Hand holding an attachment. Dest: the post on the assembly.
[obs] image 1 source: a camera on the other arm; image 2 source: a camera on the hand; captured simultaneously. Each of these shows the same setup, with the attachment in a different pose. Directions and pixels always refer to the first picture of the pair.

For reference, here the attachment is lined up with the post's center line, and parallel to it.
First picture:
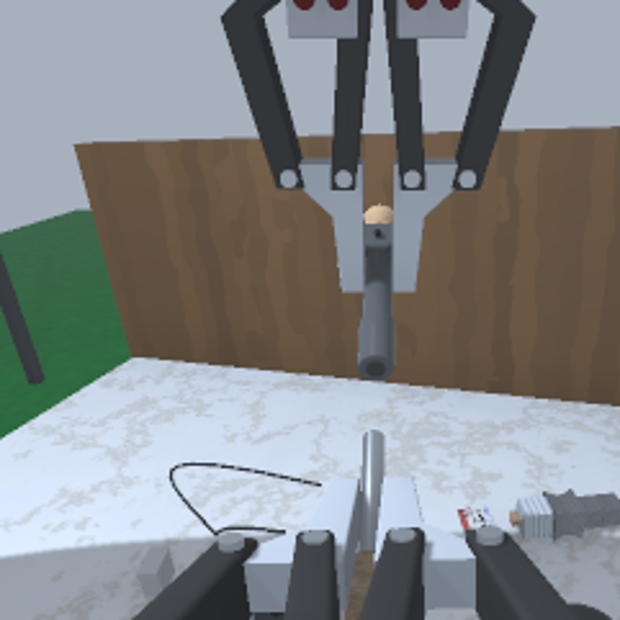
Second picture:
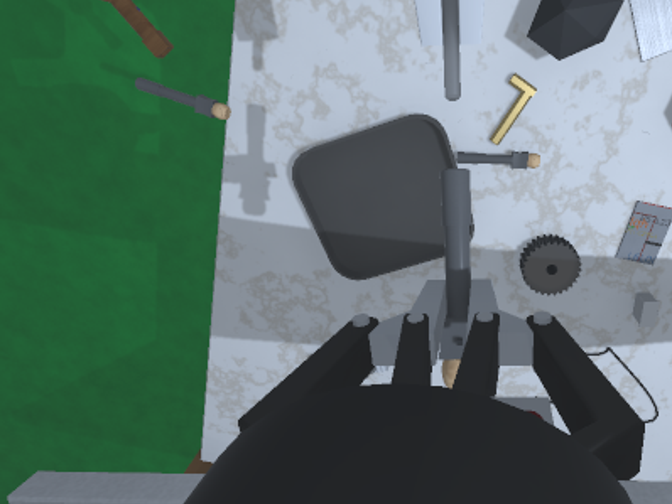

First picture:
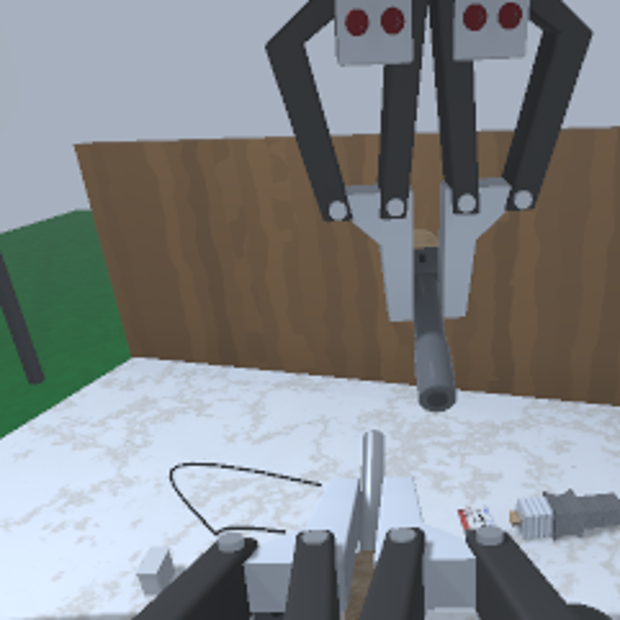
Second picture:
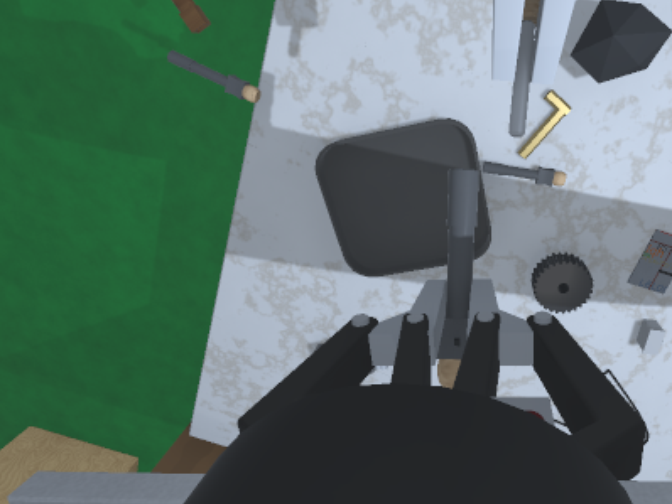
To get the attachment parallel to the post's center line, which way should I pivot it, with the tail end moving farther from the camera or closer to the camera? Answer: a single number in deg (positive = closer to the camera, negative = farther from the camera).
1

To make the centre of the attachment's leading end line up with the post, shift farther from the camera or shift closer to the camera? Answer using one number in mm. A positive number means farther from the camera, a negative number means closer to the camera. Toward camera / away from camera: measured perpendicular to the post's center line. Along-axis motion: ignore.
-1
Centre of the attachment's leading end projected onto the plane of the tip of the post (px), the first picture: (439, 435)
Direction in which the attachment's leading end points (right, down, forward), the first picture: [0.03, 0.74, -0.67]
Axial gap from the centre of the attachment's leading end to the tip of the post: 12 mm

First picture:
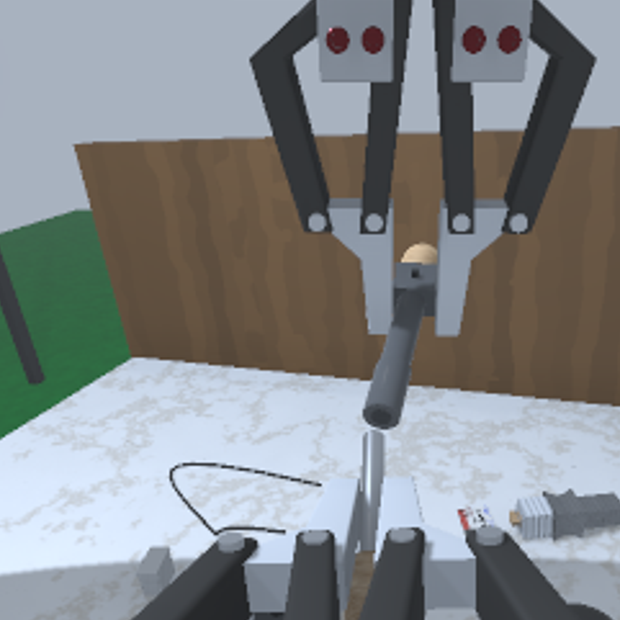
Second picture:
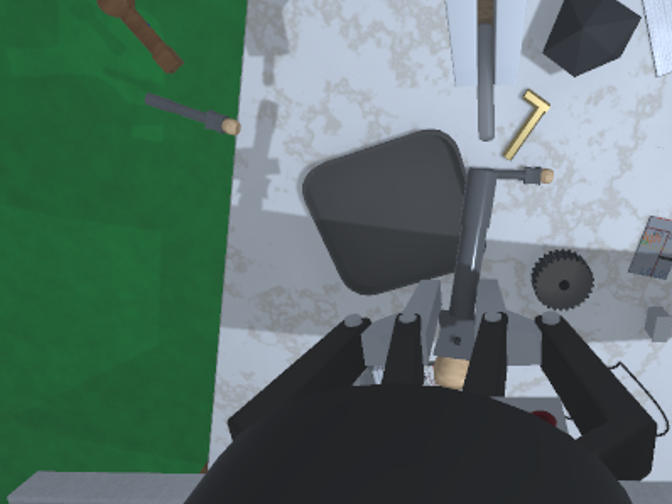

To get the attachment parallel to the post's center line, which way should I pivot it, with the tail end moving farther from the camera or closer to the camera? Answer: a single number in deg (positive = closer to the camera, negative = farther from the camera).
1

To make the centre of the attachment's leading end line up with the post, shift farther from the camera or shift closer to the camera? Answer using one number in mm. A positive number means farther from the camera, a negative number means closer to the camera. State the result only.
-4
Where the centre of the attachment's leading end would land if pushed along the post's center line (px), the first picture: (380, 444)
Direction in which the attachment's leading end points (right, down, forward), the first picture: [-0.19, 0.74, -0.64]
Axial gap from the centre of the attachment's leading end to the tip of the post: 9 mm

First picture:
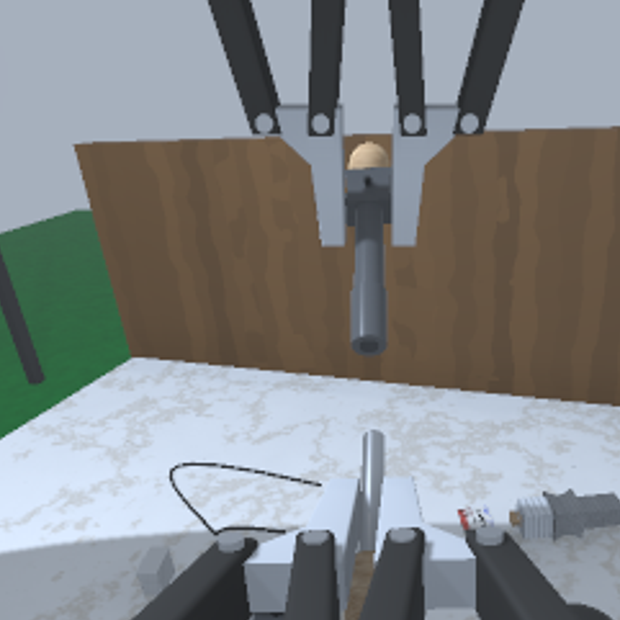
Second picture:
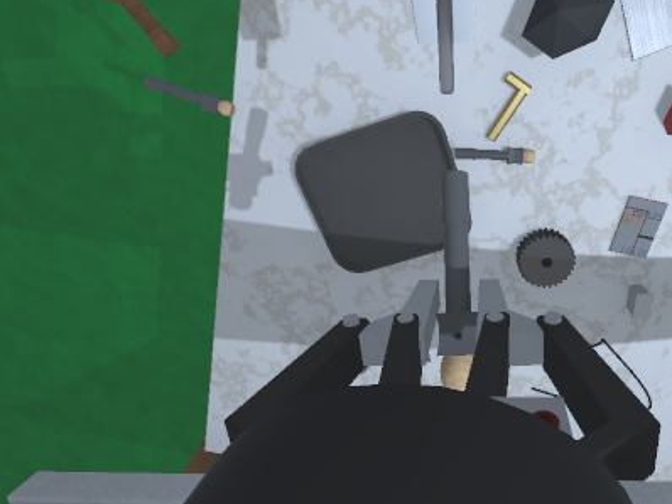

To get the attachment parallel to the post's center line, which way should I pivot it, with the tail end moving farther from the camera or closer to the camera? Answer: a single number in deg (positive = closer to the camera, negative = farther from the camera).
-13

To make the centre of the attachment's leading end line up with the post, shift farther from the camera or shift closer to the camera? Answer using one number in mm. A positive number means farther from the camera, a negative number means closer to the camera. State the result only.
3
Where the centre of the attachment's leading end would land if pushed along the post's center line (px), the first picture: (366, 427)
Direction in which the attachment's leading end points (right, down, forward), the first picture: [0.00, 0.89, -0.45]
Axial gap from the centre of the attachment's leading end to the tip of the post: 29 mm

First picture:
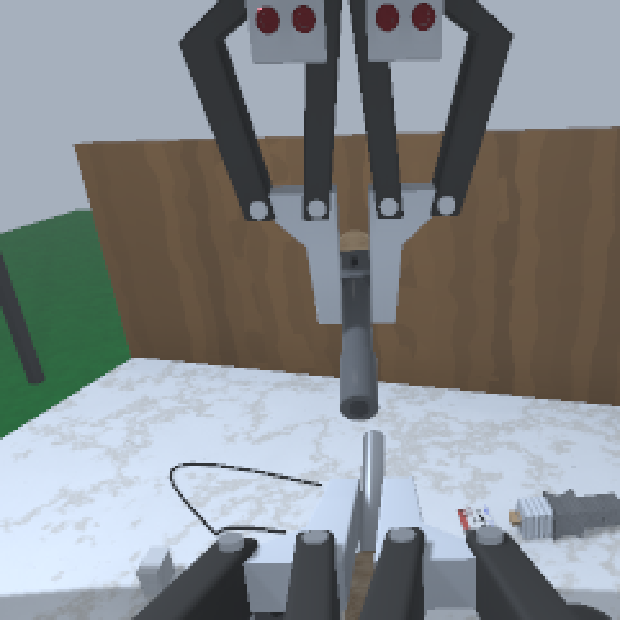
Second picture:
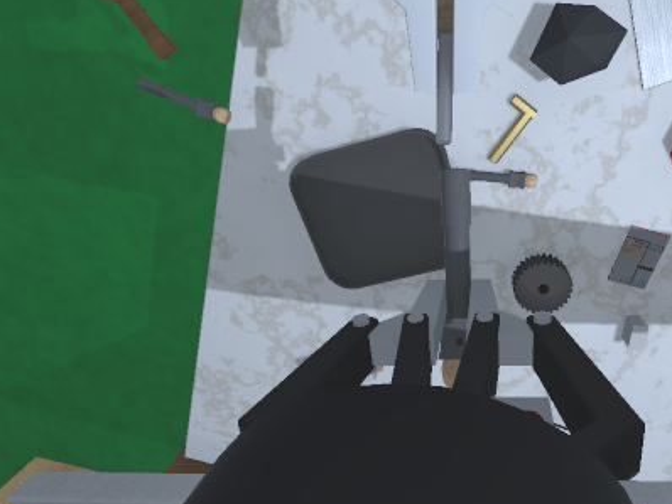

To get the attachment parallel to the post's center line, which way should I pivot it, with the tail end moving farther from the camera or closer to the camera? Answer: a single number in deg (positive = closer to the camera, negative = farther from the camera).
0
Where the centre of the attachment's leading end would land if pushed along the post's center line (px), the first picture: (358, 434)
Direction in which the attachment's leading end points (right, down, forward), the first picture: [0.04, 0.76, -0.65]
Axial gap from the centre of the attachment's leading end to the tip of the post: 8 mm

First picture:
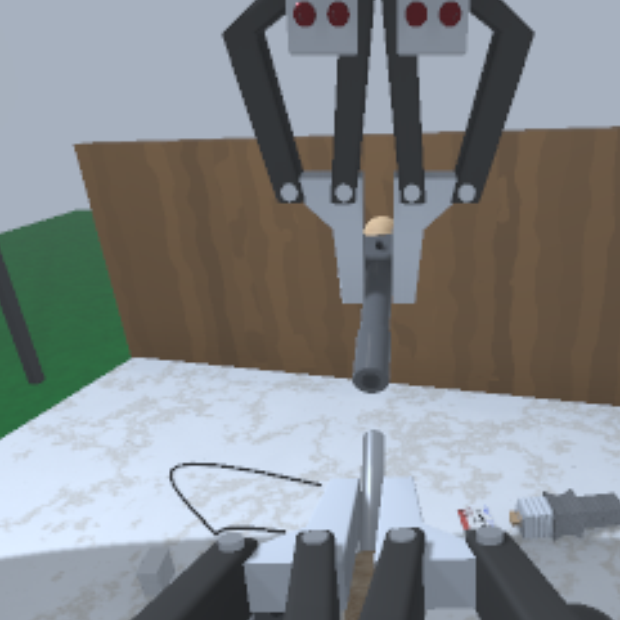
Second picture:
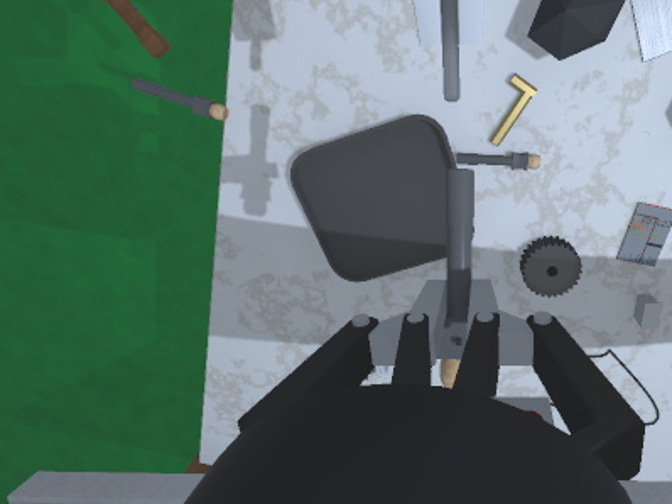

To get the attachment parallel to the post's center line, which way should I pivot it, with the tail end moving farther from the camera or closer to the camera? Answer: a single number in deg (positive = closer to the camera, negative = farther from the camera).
0

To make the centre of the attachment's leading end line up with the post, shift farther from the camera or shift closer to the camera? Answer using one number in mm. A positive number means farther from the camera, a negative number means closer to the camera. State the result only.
-3
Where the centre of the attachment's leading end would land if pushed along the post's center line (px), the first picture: (368, 443)
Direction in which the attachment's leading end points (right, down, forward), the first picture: [-0.05, 0.76, -0.65]
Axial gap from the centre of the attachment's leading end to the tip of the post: 21 mm
